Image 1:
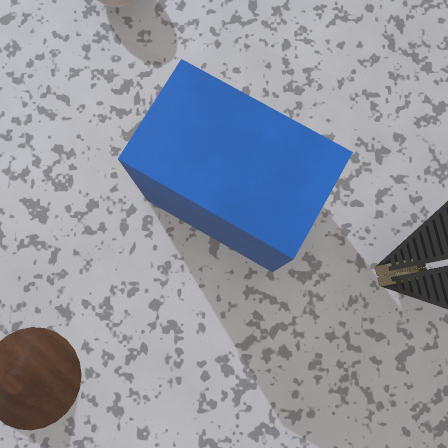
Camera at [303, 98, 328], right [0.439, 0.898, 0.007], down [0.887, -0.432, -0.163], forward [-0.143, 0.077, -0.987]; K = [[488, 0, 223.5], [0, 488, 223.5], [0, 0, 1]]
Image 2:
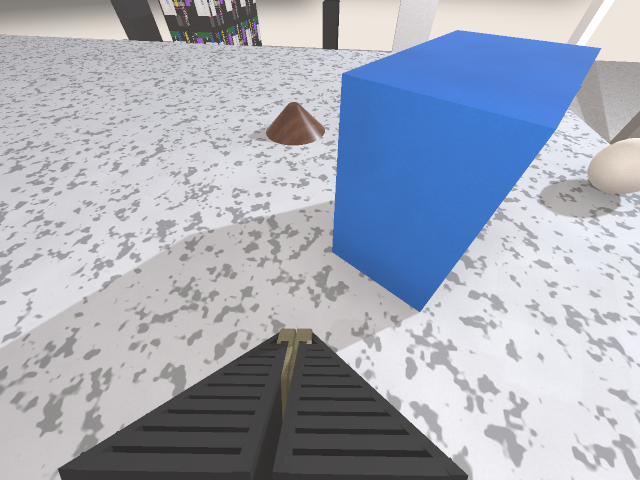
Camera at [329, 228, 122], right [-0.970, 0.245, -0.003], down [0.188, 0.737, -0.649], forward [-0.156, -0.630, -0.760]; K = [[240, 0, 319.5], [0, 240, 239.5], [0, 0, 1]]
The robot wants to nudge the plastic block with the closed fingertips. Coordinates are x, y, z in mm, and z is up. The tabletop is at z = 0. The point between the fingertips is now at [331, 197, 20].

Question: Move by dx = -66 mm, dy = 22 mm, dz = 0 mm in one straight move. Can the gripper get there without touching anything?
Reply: Yes.

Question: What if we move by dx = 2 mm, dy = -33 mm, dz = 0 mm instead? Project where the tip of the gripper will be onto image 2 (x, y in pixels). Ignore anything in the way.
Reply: [279, 282]

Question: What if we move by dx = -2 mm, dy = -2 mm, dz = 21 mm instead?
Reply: [296, 325]
